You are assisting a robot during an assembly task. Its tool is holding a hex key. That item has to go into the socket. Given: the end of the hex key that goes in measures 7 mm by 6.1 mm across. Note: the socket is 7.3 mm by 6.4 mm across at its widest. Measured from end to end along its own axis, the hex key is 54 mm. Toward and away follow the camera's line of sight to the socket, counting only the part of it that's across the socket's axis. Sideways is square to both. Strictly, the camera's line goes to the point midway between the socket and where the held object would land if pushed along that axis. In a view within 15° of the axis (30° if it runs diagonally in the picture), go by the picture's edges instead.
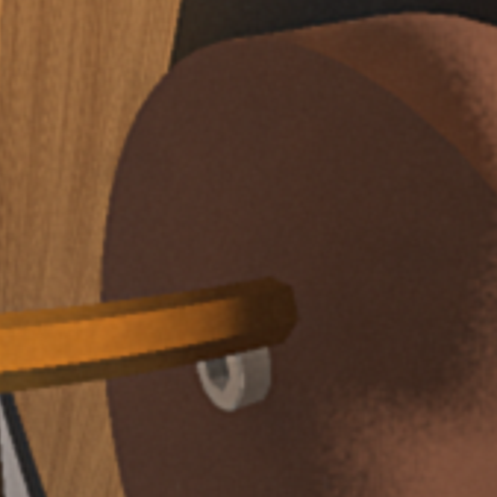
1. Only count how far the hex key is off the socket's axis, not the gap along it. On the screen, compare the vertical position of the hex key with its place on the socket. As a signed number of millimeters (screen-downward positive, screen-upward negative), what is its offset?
-4.0 mm
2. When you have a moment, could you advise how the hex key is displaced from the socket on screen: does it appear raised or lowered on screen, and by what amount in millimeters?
Raised, 4.0 mm
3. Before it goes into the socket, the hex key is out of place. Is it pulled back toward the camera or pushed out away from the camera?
Pulled back
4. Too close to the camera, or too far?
Too close.
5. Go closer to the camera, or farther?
Farther.
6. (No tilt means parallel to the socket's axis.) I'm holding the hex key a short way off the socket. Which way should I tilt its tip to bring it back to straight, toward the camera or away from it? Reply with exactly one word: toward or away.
toward
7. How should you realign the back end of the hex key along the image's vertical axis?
Tilt it down
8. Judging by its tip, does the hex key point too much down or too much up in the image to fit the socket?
down
